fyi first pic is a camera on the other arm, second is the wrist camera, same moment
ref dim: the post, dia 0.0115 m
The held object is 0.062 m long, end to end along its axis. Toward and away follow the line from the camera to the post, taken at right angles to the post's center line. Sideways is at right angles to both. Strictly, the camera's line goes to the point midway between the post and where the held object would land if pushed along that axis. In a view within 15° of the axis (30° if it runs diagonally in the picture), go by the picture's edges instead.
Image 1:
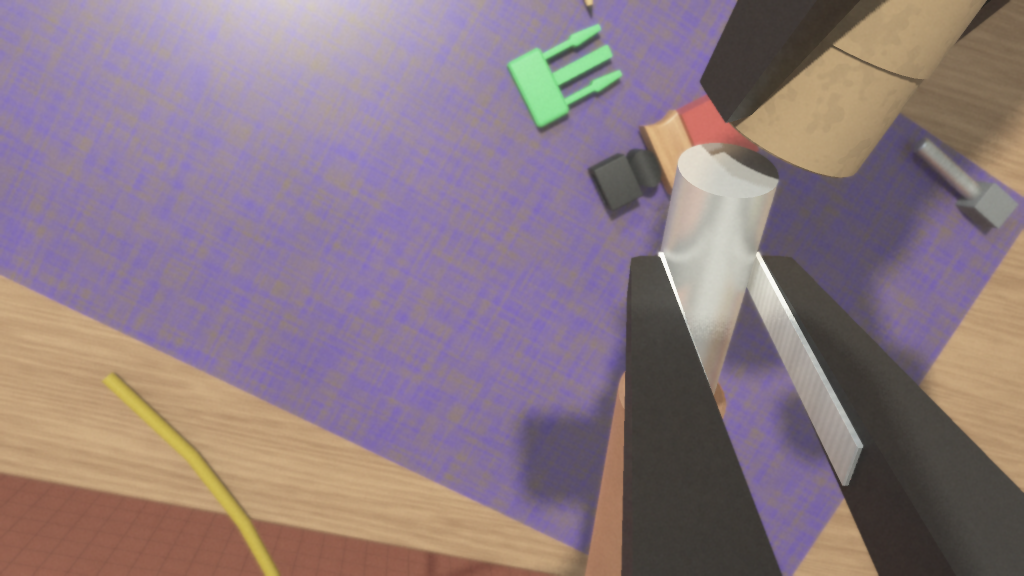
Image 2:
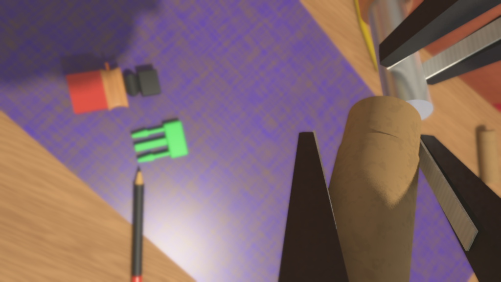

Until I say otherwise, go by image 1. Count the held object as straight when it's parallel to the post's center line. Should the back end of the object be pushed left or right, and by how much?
Left, 16°
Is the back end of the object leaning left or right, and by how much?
Right, 16°
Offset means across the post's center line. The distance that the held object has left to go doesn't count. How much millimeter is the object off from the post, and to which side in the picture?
5.1 mm to the right
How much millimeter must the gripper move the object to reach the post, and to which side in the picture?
5.1 mm to the left
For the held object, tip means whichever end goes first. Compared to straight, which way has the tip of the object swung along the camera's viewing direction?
Toward the camera
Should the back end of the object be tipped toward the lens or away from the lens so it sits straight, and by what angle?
Toward the lens, 10°
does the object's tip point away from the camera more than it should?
no
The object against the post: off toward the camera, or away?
away
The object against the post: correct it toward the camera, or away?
toward the camera
